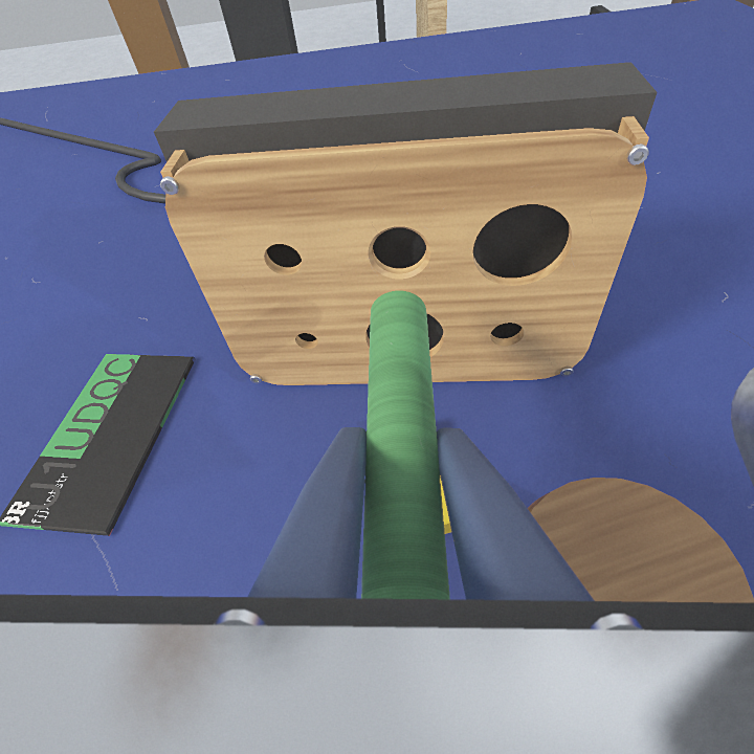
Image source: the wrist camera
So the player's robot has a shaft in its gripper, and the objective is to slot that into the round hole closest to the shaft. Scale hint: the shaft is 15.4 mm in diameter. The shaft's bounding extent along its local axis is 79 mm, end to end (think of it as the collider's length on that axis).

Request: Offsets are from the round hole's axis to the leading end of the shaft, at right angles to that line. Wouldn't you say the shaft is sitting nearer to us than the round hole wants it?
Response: No
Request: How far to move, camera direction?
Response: 1.2 mm toward the camera.
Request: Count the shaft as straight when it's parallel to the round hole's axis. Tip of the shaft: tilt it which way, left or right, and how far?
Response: 2° to the right
